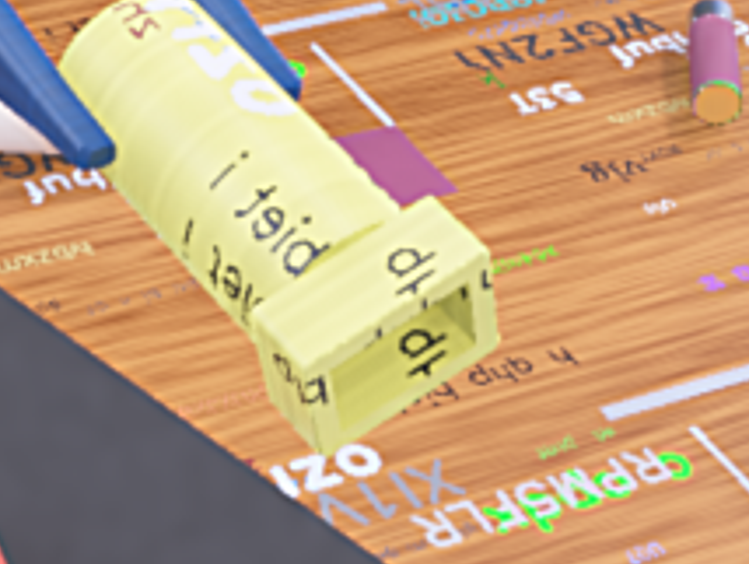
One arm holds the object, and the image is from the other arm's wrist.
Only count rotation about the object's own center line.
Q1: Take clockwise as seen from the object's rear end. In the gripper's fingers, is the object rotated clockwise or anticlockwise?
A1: Clockwise
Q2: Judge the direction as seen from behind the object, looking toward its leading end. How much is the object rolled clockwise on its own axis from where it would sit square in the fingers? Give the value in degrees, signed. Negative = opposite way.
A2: 19
